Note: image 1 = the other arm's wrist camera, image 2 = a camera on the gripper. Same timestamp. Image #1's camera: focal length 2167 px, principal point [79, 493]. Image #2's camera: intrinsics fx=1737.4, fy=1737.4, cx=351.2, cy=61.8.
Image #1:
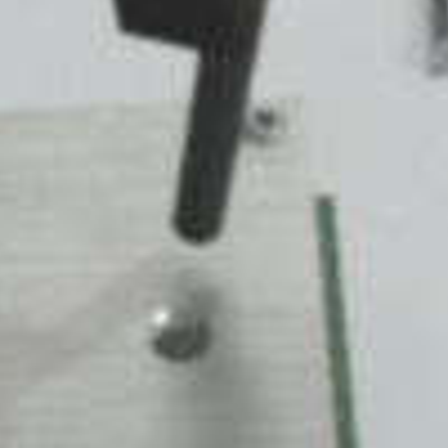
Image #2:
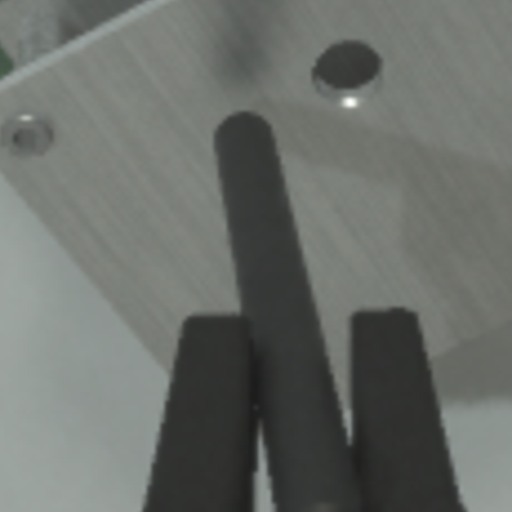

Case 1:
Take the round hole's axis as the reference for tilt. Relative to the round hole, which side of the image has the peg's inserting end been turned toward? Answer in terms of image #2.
Left
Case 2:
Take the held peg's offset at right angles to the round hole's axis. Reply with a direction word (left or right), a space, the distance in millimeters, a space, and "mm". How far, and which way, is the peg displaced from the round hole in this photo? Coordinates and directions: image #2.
left 11.7 mm
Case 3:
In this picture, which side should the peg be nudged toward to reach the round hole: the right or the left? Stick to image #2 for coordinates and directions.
It should be nudged toward the right.
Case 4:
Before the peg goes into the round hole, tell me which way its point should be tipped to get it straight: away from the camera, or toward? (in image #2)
Toward
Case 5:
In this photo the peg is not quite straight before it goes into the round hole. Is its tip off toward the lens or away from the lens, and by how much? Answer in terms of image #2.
Away from the lens, 9°
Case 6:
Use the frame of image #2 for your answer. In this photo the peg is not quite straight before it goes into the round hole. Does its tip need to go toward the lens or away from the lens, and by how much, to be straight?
Toward the lens, 9°
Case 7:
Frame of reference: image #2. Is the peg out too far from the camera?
Yes
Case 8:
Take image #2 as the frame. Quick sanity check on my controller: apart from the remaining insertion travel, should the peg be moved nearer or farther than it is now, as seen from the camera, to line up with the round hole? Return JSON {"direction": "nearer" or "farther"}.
{"direction": "nearer"}
